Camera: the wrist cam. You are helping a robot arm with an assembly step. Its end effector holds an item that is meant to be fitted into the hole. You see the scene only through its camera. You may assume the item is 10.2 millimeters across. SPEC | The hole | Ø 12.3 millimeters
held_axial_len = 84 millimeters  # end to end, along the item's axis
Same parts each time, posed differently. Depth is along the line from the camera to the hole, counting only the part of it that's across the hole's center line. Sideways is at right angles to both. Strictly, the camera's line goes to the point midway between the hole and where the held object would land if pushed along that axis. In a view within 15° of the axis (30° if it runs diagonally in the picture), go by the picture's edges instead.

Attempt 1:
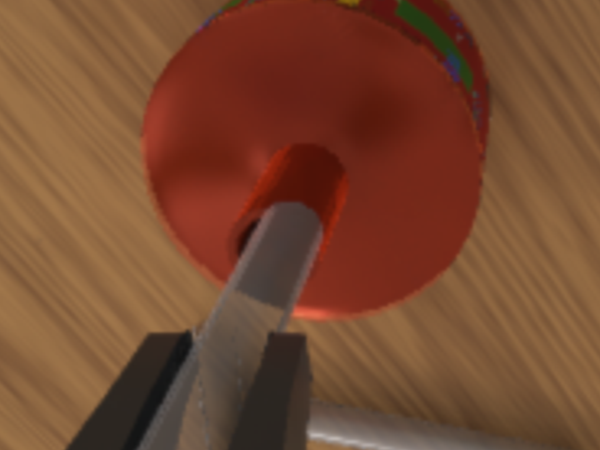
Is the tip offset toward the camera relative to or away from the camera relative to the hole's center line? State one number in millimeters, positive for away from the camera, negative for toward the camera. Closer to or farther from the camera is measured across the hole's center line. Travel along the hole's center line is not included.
-4.9

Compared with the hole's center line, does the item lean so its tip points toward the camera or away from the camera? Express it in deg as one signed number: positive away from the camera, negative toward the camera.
0

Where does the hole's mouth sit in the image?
(273, 251)

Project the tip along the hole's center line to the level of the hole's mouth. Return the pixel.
(291, 230)

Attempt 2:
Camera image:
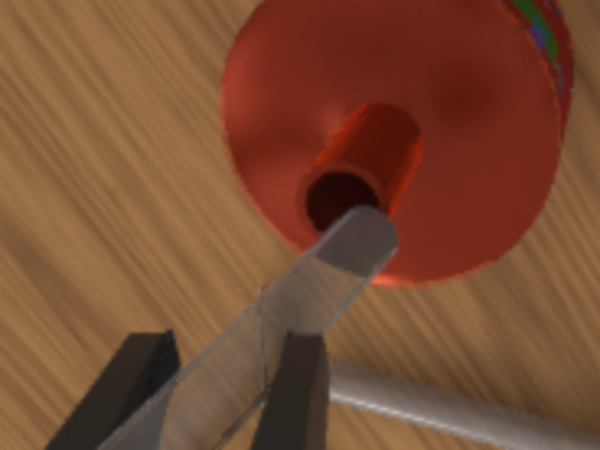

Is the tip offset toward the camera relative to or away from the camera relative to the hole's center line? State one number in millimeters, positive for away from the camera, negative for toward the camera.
1.4

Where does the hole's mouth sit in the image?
(342, 206)

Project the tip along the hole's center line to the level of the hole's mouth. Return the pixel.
(370, 232)

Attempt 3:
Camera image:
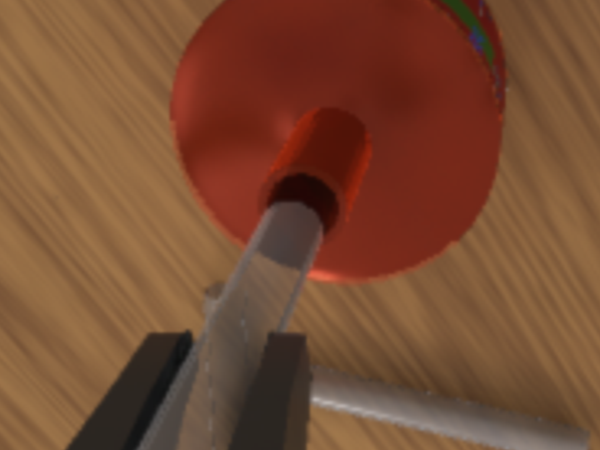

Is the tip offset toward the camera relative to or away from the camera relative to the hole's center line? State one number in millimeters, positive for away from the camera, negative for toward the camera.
0.0

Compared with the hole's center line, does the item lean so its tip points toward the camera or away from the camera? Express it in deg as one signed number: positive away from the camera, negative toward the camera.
0

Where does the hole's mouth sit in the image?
(302, 207)

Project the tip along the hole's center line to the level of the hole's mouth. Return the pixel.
(302, 207)

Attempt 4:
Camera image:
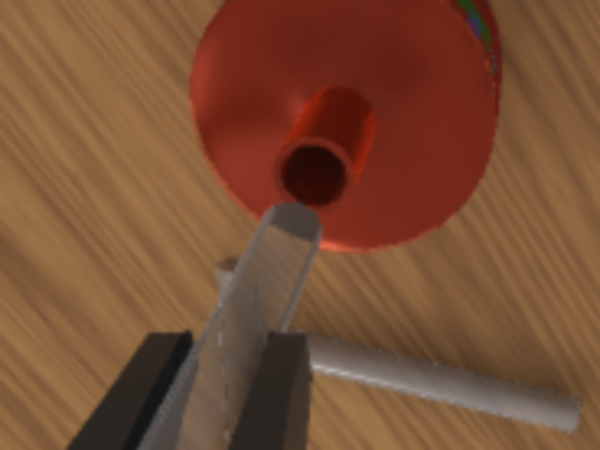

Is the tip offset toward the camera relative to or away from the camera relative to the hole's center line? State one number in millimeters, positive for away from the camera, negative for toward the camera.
-2.1

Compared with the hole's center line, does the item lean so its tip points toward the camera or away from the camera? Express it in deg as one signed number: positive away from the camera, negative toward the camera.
0

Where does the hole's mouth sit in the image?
(313, 175)

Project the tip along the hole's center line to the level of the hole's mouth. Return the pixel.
(321, 167)

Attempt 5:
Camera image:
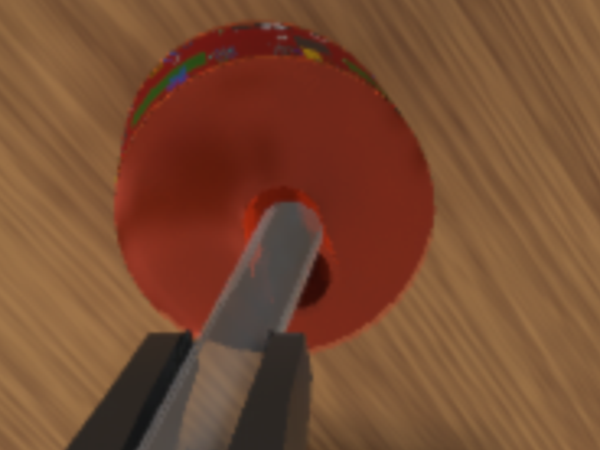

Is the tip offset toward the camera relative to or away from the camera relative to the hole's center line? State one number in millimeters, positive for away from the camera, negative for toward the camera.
-14.5

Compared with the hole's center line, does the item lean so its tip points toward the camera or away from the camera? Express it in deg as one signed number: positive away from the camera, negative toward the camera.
-2

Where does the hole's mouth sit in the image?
(296, 277)

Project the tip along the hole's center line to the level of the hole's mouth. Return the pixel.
(283, 200)

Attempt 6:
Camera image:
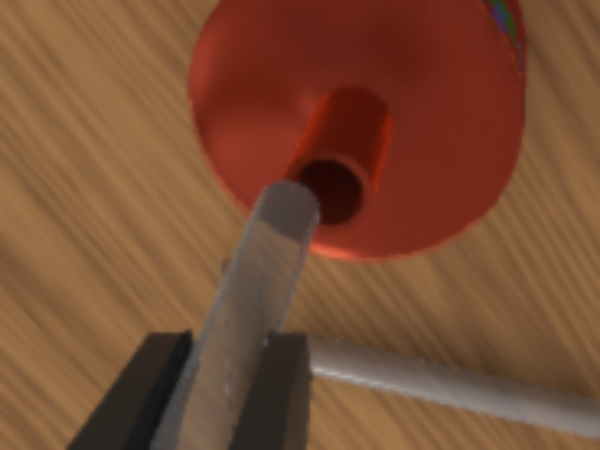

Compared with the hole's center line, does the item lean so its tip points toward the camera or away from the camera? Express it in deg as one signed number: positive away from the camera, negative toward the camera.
-2

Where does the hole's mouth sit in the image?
(327, 193)

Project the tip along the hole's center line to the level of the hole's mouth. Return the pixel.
(297, 188)

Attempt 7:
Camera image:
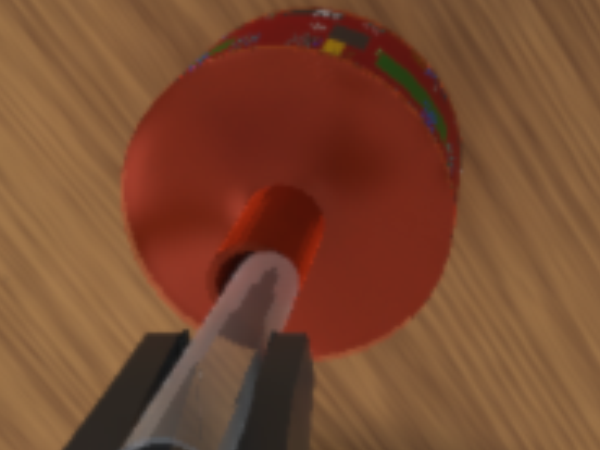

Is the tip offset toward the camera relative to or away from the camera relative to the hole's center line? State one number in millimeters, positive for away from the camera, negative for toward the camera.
-3.4

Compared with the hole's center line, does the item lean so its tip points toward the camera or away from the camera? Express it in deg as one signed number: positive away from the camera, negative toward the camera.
10

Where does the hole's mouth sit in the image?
(252, 285)

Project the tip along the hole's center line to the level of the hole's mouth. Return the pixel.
(271, 274)

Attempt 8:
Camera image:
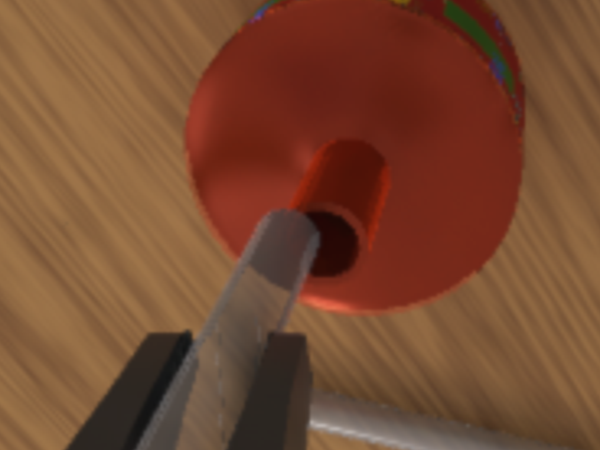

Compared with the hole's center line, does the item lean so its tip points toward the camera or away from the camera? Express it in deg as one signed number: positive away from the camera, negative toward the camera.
2

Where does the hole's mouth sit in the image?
(322, 244)

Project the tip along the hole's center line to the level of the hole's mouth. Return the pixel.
(290, 231)
